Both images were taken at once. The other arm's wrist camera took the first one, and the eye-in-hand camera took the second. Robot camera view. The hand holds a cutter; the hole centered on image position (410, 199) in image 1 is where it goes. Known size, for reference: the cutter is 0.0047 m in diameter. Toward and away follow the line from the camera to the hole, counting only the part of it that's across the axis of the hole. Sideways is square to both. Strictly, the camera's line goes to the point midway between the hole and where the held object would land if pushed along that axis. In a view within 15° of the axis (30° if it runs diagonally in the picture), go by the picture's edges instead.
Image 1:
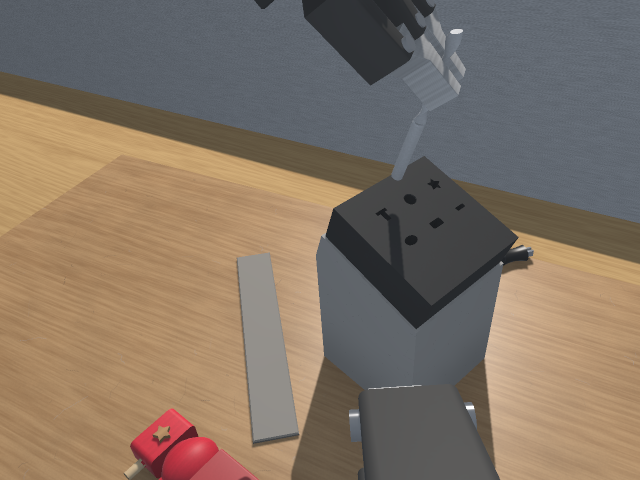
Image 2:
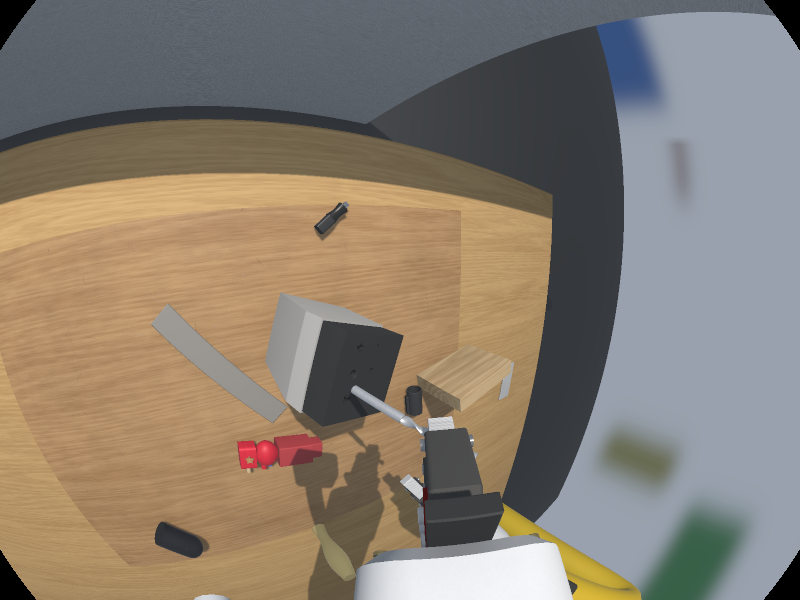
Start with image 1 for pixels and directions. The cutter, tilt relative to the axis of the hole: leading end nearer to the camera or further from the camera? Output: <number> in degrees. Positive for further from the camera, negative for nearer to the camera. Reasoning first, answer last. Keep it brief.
If it were straight, the cutter would be seen about 46° from end-on
It's seen about 42° from end-on
Its back end leans 46 - 42 = 4° nearer to the camera, so its leading end points further from the camera
Answer: 4
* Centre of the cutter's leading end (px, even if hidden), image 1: (396, 176)
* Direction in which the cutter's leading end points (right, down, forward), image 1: [-0.14, 0.52, 0.84]
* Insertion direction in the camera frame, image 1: [-0.16, 0.59, 0.79]
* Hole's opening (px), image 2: (353, 374)
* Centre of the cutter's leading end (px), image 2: (353, 388)
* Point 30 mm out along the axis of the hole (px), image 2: (396, 397)
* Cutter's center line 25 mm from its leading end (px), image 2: (392, 412)
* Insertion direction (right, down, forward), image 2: [-0.80, -0.24, 0.55]
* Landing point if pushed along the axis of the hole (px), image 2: (341, 382)
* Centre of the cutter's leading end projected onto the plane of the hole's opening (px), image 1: (390, 191)
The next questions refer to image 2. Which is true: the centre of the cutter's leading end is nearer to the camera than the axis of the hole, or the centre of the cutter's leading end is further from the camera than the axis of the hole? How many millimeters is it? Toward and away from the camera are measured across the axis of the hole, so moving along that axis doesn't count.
5.6 mm nearer
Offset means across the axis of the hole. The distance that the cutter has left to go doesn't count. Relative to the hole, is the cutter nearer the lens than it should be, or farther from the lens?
Nearer
